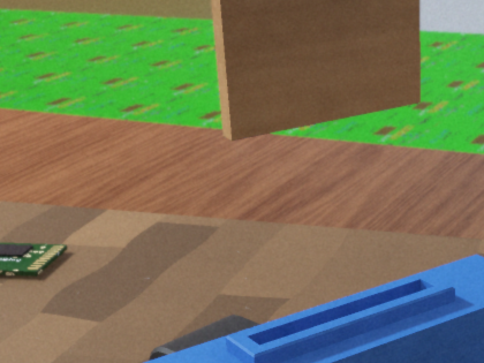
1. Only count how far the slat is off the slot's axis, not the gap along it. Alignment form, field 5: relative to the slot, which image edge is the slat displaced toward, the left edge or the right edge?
Left edge
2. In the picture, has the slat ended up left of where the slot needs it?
Yes
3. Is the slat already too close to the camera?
No
